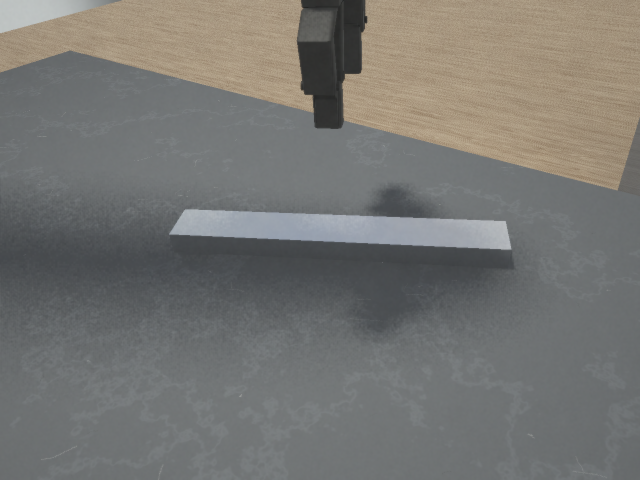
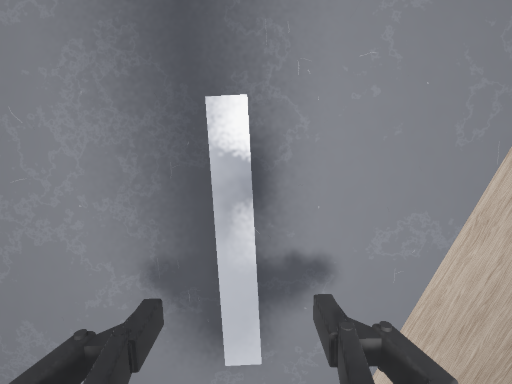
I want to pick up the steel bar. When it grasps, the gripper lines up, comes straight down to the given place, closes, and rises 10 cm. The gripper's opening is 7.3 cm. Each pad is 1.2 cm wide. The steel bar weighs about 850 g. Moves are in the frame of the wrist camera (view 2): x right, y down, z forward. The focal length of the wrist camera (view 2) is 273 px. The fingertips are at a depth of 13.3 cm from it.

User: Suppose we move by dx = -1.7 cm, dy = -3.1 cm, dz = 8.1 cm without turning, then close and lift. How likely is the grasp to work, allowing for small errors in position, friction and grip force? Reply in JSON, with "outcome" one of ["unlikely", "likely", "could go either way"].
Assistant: {"outcome": "unlikely"}

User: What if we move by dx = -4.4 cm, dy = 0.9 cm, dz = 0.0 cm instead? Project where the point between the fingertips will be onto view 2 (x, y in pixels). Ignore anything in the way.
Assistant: [148, 328]
